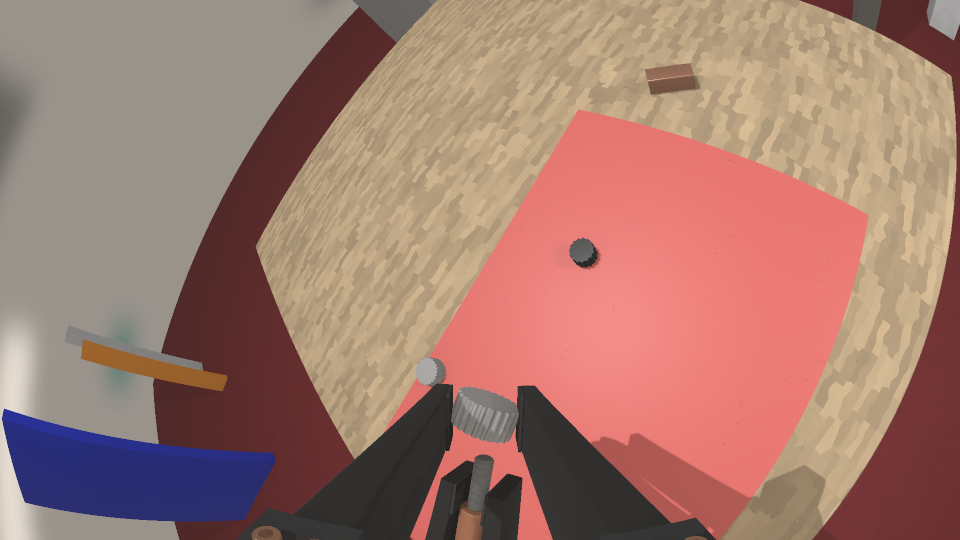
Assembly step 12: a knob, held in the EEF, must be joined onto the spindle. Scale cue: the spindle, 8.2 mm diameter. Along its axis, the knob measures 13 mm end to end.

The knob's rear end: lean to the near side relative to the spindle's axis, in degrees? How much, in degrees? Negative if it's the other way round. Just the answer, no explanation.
-1
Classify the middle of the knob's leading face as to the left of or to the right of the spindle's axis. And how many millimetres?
left, 4 mm
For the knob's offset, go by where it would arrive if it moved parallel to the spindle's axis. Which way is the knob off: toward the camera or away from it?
Away from the camera, 6 mm.
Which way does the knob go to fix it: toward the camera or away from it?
Toward the camera, 6 mm.
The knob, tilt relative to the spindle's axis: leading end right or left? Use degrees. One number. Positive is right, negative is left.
-12
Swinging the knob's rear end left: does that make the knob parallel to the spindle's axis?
yes
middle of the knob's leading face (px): (479, 427)
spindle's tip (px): (484, 457)
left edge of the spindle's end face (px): (477, 456)
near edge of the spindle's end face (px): (484, 461)
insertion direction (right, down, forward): [-0.14, 0.99, -0.05]
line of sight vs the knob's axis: 70°
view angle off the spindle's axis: 64°
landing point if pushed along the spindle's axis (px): (476, 450)
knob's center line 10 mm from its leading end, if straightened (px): (483, 405)
